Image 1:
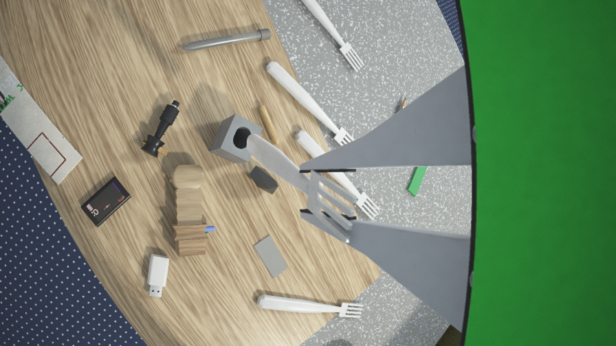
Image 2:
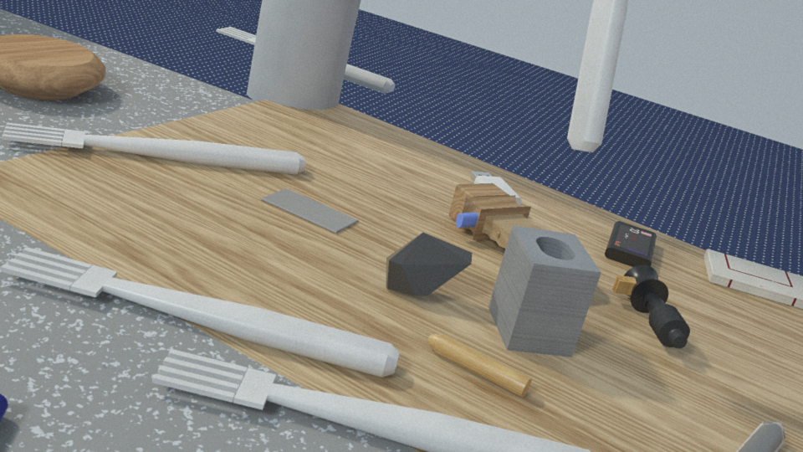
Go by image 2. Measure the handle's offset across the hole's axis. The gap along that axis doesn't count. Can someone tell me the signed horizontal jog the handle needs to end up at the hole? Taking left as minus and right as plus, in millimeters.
+1.8 mm
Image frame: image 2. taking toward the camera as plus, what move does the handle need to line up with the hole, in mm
+10.6 mm
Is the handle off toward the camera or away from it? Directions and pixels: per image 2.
away
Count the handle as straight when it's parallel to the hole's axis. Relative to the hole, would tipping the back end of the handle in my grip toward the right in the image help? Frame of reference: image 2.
Yes
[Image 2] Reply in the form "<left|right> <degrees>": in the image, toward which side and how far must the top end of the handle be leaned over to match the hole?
right 7
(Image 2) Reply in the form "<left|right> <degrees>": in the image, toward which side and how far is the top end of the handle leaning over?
left 7
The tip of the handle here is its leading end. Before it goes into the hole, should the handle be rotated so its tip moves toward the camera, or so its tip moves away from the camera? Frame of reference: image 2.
It should be rotated so its tip moves away from the camera.
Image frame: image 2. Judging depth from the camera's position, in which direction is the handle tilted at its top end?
Away from the camera's position
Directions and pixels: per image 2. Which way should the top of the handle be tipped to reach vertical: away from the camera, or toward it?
toward
